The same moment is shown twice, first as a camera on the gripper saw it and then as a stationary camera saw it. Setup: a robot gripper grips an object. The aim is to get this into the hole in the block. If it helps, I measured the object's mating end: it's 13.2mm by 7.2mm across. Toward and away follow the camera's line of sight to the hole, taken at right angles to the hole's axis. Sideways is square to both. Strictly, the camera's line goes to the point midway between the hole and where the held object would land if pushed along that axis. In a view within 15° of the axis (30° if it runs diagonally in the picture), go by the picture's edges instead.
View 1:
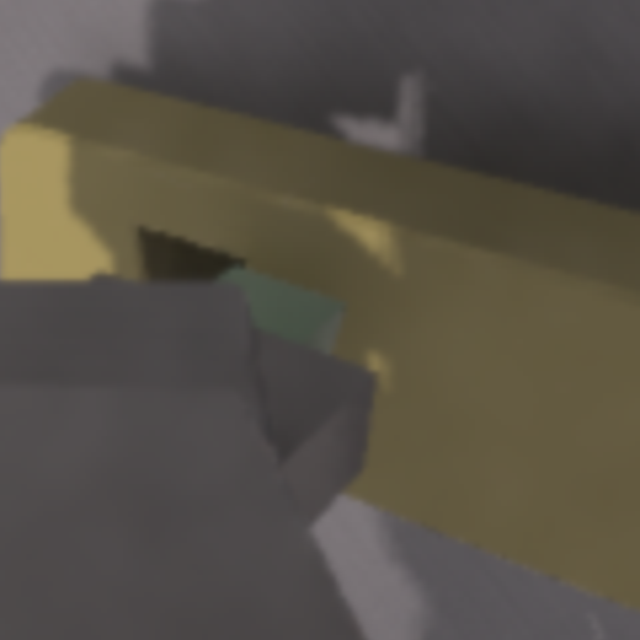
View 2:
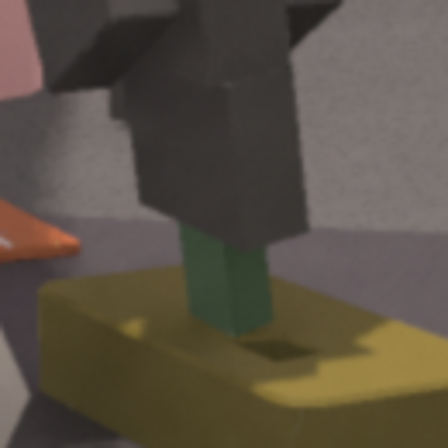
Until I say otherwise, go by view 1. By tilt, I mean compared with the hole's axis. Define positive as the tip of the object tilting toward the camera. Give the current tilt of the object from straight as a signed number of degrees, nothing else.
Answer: -7

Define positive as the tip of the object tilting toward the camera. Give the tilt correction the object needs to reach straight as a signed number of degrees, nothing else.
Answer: 7

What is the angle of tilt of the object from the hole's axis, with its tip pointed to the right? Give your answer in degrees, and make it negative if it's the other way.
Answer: 7

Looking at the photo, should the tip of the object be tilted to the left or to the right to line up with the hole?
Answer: To the left.

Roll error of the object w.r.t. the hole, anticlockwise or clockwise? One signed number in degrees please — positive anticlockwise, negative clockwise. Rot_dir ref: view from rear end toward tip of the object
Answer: 0

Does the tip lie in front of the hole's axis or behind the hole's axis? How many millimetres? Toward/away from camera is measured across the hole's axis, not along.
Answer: In front, 6 mm
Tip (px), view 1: (288, 313)
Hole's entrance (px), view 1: (188, 273)
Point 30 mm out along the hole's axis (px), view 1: (55, 414)
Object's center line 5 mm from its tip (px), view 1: (268, 329)
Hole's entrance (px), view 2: (277, 346)
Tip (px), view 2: (233, 320)
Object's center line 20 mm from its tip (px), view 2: (217, 186)
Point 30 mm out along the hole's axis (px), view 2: (279, 129)
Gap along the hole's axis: 1 mm
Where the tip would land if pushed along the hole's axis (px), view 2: (233, 327)
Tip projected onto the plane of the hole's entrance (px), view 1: (291, 309)
